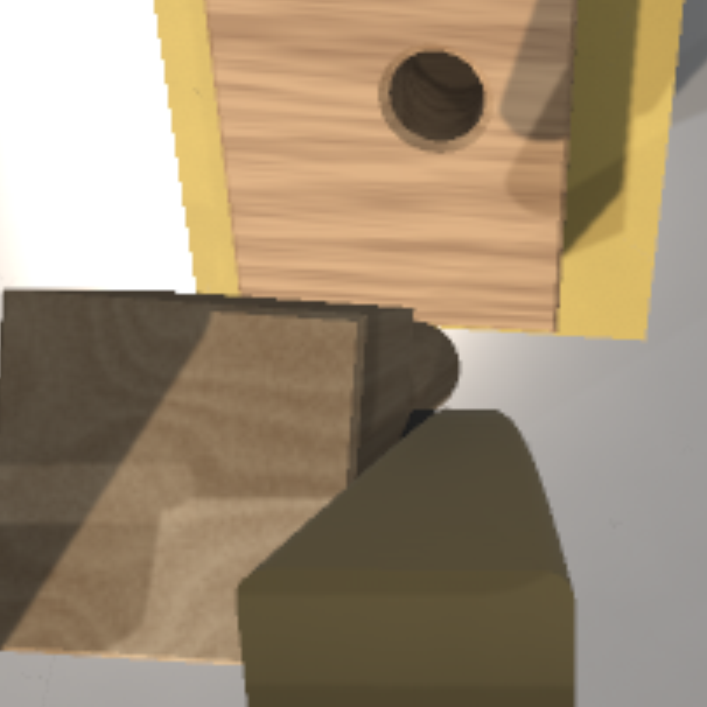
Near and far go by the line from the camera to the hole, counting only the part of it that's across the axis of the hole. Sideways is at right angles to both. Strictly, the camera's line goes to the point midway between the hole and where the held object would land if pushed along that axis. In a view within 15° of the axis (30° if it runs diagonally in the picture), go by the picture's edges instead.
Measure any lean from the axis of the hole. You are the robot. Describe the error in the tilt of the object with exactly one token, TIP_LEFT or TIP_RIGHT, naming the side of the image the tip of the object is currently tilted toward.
TIP_RIGHT
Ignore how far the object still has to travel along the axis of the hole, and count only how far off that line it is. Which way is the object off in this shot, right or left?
It's off to the right.
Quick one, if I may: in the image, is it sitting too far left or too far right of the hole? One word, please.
right
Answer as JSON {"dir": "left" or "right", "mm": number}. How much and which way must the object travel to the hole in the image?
{"dir": "left", "mm": 10}
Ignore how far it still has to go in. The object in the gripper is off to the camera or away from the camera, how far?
Away from the camera, 27 mm.
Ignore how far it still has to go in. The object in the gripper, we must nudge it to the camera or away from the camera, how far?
To the camera, 27 mm.
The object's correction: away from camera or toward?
Toward the camera.
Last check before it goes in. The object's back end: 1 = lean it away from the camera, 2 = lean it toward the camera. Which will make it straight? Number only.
1
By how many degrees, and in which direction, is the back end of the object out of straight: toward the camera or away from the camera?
29°, toward the camera
